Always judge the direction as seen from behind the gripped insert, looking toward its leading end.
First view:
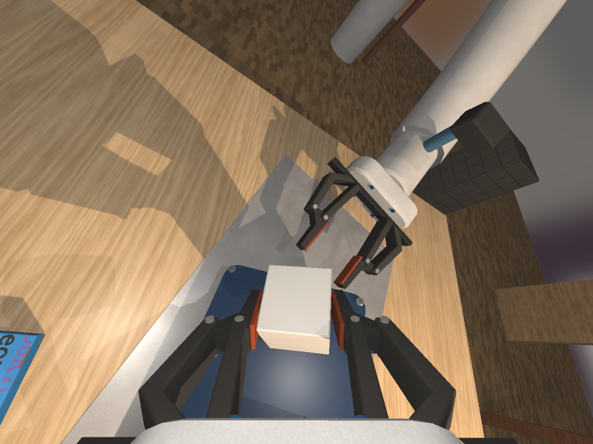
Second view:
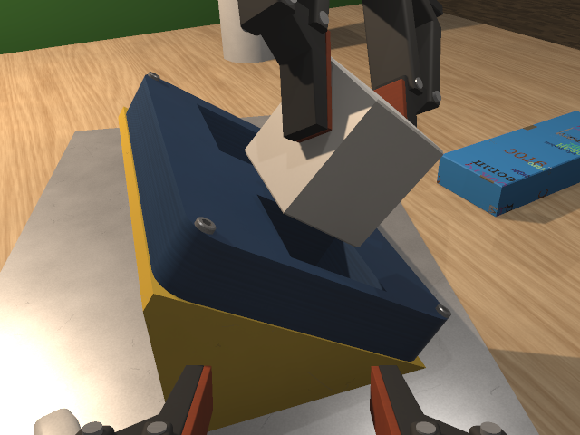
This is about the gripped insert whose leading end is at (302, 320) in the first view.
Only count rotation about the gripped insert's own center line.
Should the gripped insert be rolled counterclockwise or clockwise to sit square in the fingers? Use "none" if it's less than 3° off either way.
Counterclockwise
